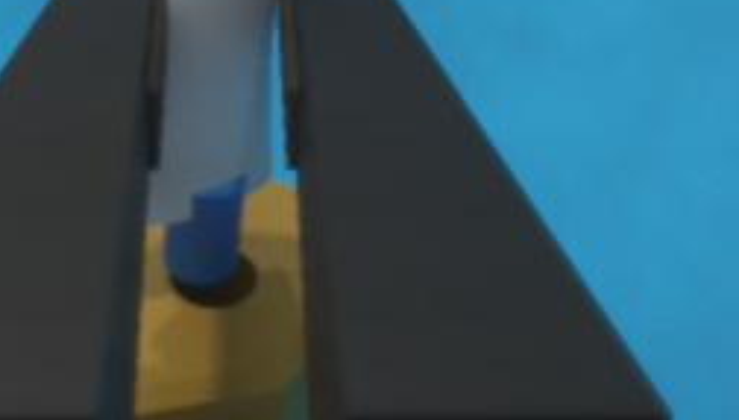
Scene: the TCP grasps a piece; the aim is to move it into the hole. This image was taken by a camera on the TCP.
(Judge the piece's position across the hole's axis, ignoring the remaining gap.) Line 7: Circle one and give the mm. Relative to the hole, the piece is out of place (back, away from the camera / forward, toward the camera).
Back, away from the camera, 1.6 mm
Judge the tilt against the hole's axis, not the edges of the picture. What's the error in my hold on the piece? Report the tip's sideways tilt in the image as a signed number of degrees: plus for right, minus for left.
-3°
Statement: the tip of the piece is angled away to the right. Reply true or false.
false
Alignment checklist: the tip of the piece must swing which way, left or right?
right
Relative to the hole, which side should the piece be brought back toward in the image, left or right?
Right
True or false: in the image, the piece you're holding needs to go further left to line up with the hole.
False
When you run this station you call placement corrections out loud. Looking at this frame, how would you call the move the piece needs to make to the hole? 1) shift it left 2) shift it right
2
